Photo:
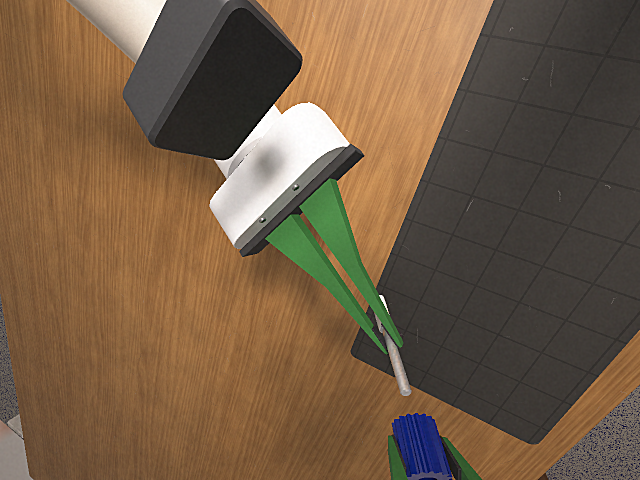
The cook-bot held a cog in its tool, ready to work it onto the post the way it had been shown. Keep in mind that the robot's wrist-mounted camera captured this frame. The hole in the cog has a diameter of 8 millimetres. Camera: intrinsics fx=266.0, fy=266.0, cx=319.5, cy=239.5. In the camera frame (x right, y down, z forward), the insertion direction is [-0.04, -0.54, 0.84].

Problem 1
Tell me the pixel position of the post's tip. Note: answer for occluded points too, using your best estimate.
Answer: (406, 393)
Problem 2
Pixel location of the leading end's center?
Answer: (413, 423)
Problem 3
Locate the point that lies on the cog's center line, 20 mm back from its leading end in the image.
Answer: (426, 476)
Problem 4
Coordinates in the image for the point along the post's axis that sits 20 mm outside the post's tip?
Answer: (419, 435)
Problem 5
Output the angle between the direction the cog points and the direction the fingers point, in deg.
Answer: 33°
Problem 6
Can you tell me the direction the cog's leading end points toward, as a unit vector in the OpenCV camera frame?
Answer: [0.02, -0.54, 0.84]
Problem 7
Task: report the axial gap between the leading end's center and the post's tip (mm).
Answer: 17 mm
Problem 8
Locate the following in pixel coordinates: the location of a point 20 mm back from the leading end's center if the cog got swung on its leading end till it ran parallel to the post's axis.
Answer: (429, 476)
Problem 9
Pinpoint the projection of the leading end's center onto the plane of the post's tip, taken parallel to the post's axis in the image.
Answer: (402, 387)
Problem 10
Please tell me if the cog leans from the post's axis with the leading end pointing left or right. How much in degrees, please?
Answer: Right, 3°
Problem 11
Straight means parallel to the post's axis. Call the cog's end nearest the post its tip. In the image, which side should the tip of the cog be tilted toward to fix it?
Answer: Left
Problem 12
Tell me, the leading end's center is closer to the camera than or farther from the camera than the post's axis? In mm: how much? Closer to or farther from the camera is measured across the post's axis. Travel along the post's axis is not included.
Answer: Closer, 8 mm
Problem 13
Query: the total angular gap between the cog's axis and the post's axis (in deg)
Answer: 3°
